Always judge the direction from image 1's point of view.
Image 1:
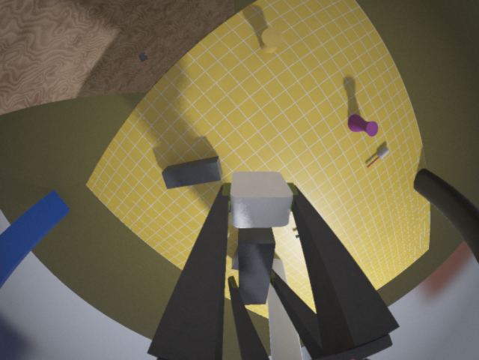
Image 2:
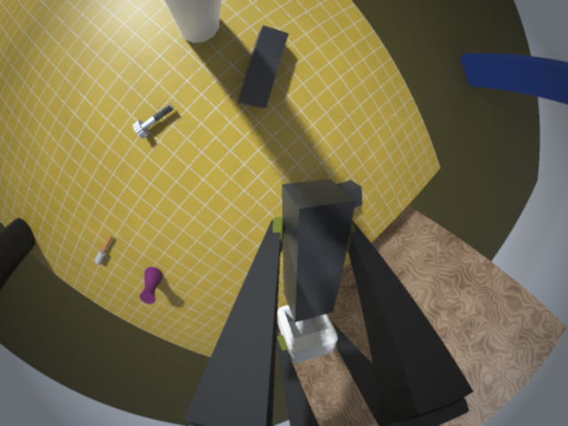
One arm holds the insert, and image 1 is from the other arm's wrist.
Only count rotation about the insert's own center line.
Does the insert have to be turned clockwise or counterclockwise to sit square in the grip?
counterclockwise
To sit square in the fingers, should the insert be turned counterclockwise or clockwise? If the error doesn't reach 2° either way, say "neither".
counterclockwise
